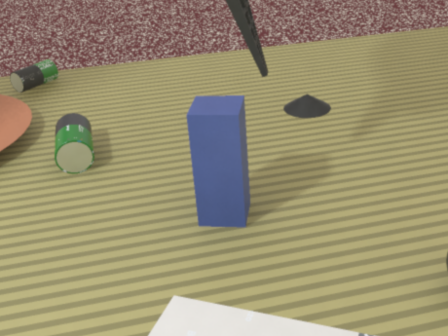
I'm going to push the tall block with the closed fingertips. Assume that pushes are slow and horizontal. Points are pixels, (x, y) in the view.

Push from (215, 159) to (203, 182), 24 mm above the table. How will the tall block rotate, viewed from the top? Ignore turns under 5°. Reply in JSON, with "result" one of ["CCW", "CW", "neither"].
{"result": "CCW"}

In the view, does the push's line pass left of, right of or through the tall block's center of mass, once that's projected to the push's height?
Left of it

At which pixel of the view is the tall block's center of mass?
(221, 162)

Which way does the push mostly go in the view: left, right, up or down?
down
